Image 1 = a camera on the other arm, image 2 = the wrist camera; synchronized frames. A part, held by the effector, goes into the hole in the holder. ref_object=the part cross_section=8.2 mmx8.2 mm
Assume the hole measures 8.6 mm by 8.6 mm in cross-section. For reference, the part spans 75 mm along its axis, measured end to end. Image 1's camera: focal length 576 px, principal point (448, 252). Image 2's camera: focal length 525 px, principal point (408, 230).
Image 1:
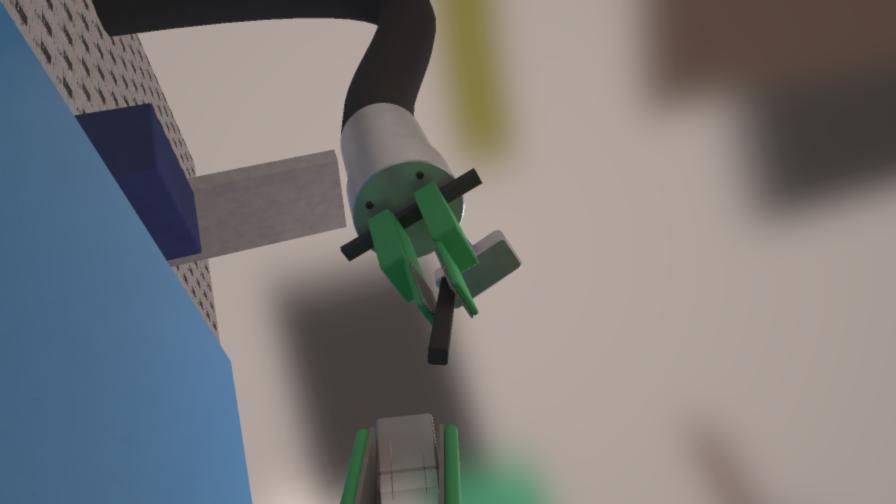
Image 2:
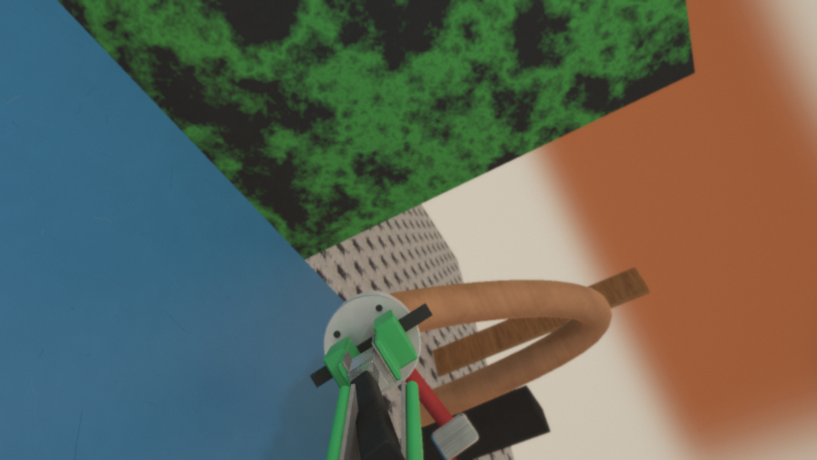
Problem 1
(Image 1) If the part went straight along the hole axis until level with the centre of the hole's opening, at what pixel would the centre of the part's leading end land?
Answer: (461, 485)

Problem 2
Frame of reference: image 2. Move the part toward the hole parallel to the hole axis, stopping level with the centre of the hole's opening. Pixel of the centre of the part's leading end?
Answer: (372, 331)

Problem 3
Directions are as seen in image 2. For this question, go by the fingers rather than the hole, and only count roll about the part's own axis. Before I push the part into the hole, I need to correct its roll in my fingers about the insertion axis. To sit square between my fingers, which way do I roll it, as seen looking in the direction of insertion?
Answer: Clockwise

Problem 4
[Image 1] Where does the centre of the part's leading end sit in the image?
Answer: (437, 356)

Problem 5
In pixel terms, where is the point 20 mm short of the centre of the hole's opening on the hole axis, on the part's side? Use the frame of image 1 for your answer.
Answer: (402, 392)

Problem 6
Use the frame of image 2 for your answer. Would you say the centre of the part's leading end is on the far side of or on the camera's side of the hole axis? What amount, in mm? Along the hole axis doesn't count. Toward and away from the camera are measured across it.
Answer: Camera's side, 25.1 mm

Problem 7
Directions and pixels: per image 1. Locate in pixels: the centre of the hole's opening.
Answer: (405, 437)

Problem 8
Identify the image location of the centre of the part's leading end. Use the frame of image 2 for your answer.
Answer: (364, 384)

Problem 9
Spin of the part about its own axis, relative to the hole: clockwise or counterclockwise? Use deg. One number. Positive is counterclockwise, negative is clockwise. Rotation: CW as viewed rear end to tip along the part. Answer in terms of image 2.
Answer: 4

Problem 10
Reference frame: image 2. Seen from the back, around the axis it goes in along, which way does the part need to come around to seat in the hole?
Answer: Clockwise

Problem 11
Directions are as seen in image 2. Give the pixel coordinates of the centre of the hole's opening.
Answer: (368, 381)

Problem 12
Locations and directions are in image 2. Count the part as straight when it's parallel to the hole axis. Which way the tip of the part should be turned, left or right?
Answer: It should be turned to the right.

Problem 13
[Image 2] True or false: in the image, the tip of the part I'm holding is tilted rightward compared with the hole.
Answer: False

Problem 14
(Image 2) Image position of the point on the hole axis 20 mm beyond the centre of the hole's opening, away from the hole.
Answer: (365, 397)

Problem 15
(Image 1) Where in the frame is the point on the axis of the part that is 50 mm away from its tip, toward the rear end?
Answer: (445, 303)

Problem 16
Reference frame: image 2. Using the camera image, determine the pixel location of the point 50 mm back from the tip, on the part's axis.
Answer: (375, 428)

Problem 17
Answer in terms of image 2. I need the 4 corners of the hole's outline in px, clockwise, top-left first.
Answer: (356, 378), (370, 369), (379, 383), (365, 392)

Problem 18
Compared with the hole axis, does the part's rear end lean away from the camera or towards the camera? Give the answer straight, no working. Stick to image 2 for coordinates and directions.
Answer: Towards

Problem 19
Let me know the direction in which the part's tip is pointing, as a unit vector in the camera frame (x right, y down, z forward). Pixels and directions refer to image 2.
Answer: [-0.14, 0.06, 0.99]

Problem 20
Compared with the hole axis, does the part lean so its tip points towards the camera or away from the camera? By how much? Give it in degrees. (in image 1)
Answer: Towards, 4°

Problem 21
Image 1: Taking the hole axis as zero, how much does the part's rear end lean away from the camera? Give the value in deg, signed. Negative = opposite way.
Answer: 4
